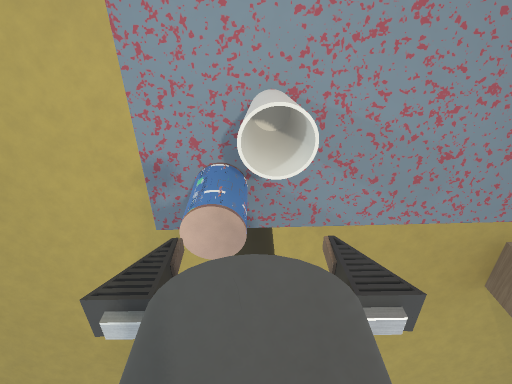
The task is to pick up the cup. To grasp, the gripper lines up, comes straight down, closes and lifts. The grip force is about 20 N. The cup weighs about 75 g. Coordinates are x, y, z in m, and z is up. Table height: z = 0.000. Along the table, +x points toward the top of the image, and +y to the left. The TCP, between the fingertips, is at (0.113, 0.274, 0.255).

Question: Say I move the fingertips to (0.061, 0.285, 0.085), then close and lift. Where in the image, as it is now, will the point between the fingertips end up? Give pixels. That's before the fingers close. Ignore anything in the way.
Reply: (241, 179)

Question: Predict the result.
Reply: The fingers miss it, and close on air.
